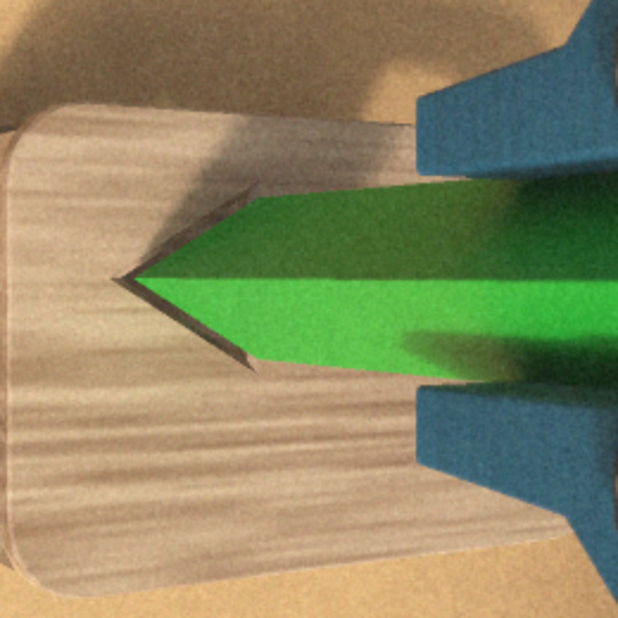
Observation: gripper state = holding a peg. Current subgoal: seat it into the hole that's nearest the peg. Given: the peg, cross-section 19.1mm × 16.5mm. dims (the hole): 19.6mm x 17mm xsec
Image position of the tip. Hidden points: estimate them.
[218, 278]
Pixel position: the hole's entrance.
[210, 277]
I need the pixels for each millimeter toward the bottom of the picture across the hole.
8.5
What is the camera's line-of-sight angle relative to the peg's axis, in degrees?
31°
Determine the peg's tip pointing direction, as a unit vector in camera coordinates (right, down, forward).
[-0.50, 0.00, 0.87]
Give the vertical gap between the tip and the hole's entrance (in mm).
1.9 mm
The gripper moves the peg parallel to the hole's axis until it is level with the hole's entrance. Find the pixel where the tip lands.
[209, 278]
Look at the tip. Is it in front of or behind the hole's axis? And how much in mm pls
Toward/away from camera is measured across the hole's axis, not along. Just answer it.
in front, 0.1 mm
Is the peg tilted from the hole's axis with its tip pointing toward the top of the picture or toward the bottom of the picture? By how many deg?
0°
